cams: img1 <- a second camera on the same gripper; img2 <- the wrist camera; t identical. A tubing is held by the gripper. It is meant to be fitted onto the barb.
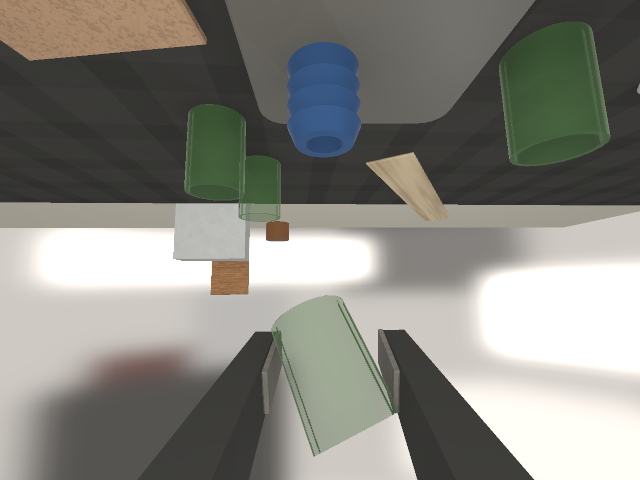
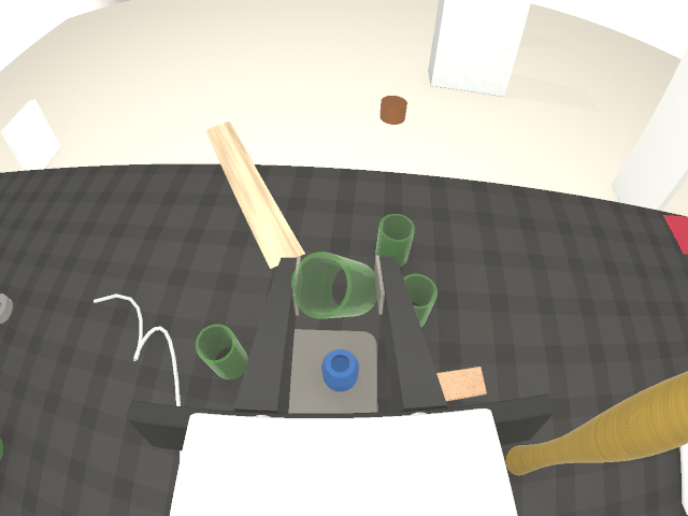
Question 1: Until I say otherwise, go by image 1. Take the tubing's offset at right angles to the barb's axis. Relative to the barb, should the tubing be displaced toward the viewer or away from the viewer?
Toward the viewer

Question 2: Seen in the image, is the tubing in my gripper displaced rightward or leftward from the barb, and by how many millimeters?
Leftward, 5 mm

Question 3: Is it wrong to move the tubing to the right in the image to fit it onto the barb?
No

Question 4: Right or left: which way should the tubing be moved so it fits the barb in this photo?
right

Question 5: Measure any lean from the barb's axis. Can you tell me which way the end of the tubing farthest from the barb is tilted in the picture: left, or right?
Right

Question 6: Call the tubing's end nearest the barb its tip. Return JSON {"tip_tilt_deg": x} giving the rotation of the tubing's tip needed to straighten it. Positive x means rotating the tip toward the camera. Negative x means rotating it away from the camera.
{"tip_tilt_deg": 28}
